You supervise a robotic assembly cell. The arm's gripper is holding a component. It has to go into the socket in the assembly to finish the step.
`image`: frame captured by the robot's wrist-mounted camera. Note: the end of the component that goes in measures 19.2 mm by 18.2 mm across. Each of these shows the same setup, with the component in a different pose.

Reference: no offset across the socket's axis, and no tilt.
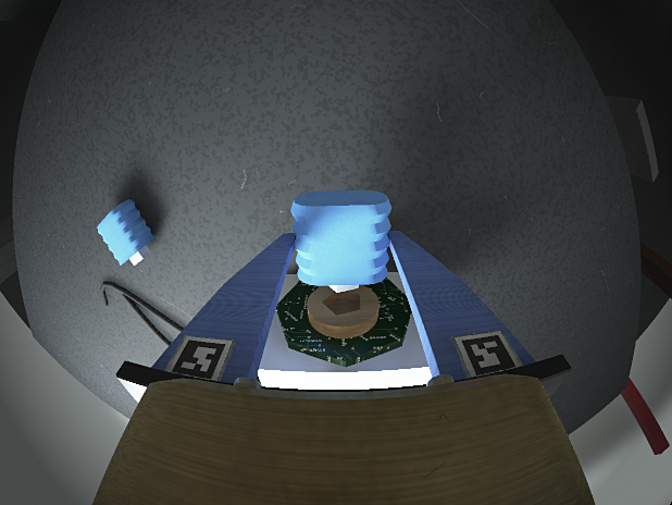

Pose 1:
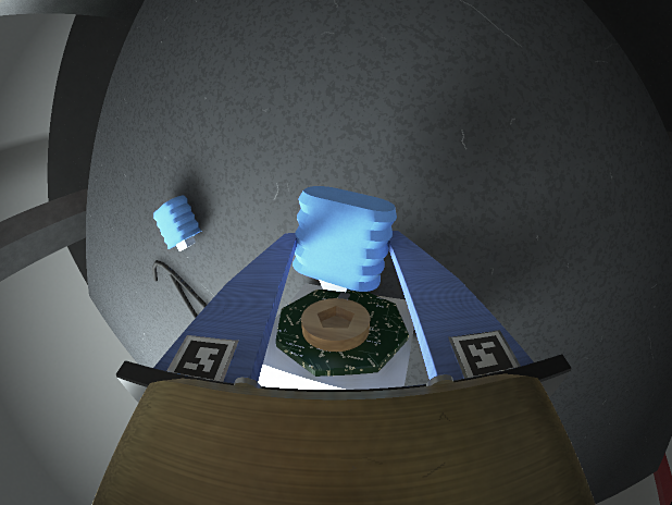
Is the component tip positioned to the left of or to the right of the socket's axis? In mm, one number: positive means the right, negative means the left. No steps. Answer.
-1
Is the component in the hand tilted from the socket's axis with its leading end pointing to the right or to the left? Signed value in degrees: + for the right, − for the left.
-9
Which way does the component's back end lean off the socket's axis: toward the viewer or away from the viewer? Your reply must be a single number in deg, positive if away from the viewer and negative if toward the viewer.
-3
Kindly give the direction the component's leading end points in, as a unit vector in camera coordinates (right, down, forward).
[-0.14, 0.90, 0.42]
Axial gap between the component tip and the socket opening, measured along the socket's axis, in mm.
26 mm

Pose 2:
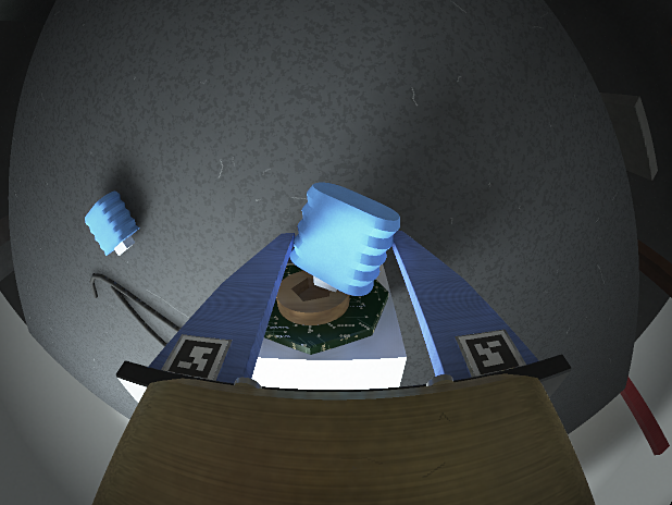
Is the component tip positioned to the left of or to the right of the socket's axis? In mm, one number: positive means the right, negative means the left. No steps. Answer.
8
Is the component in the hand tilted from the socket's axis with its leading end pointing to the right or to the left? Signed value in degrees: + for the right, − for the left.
-19
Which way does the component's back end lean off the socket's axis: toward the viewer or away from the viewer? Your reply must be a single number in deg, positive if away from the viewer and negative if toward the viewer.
-2
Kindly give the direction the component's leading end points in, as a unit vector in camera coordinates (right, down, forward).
[-0.29, 0.85, 0.43]
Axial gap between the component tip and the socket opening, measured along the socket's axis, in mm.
6 mm

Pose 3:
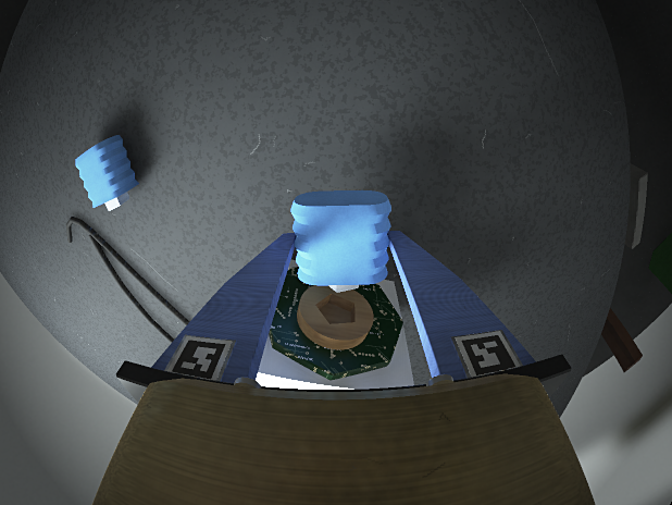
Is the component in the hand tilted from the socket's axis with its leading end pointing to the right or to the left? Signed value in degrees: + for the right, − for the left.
17
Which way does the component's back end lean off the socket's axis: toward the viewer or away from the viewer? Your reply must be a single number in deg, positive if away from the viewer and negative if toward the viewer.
3
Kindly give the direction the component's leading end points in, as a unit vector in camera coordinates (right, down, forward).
[0.04, 0.90, 0.44]
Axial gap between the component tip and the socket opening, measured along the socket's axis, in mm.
10 mm

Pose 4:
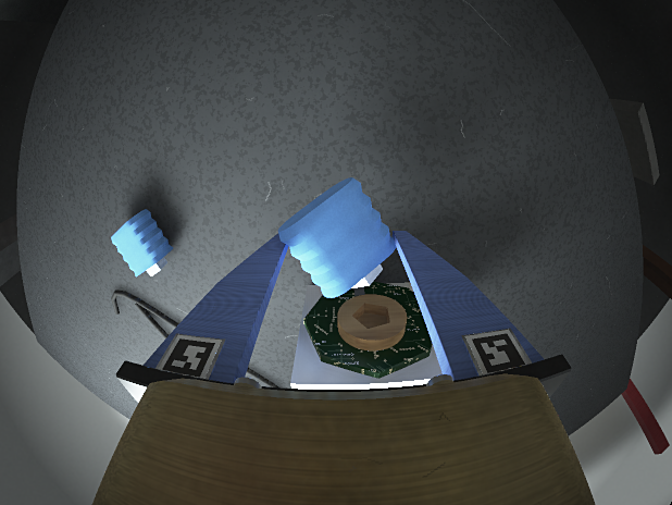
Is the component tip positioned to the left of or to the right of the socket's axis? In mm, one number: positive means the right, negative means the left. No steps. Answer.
-4
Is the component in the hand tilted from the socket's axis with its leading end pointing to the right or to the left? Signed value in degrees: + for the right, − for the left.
32
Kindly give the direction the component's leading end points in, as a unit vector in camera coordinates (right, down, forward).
[0.56, 0.77, 0.30]
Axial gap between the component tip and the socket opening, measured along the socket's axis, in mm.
27 mm

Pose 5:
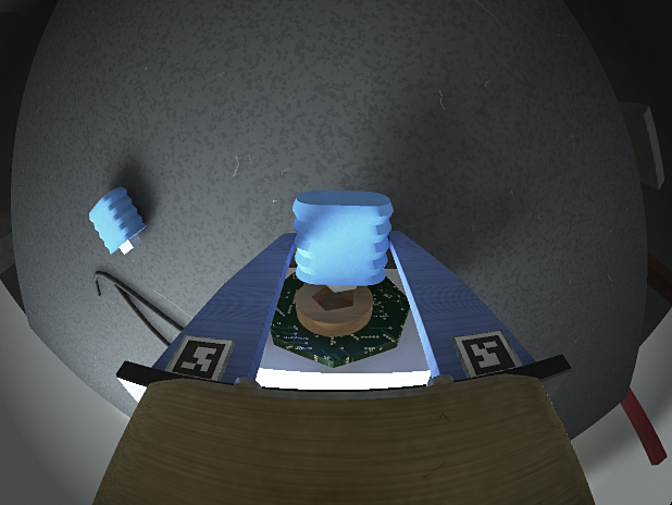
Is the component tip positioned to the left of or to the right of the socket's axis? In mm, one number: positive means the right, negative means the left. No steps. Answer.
3
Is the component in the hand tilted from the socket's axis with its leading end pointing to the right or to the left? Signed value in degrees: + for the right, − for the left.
-2
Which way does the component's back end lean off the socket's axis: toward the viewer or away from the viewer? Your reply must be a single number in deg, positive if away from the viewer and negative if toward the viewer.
0
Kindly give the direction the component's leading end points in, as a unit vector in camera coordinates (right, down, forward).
[-0.01, 0.90, 0.44]
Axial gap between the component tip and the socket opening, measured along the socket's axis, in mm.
5 mm

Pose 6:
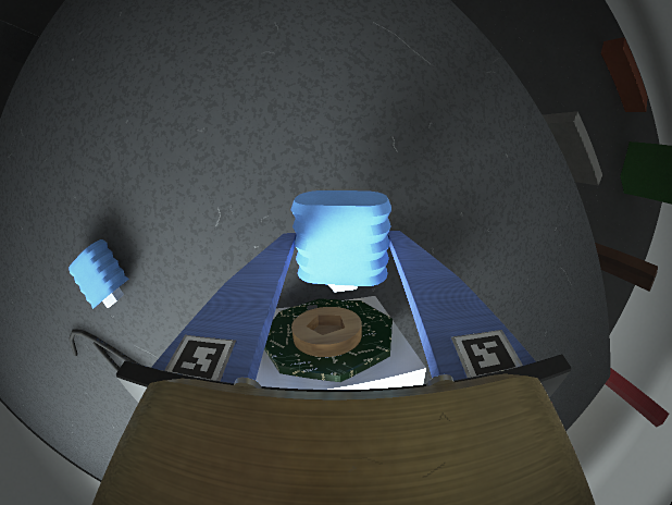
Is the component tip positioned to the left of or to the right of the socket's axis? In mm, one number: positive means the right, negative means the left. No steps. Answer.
11
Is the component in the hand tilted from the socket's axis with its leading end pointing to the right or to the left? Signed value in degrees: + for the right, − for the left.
-1
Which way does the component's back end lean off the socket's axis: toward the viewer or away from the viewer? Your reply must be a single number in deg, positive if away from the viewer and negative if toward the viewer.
-10
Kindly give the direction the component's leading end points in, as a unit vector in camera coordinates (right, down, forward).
[0.04, 0.90, 0.44]
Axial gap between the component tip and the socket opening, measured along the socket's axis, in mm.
26 mm

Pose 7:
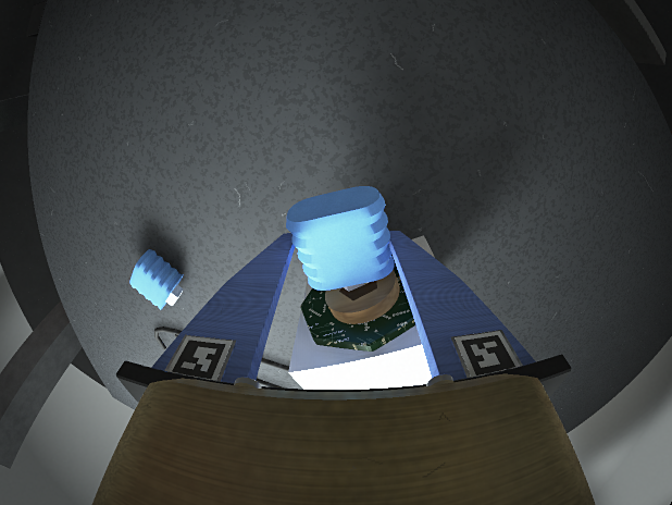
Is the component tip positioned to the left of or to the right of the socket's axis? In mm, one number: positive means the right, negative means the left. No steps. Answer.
-2
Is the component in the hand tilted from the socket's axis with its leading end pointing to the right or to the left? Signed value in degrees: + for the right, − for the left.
-7
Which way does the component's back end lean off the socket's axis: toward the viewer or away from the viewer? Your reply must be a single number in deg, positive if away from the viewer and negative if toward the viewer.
-7
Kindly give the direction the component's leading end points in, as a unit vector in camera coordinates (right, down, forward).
[0.25, 0.81, 0.54]
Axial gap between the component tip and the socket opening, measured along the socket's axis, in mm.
3 mm
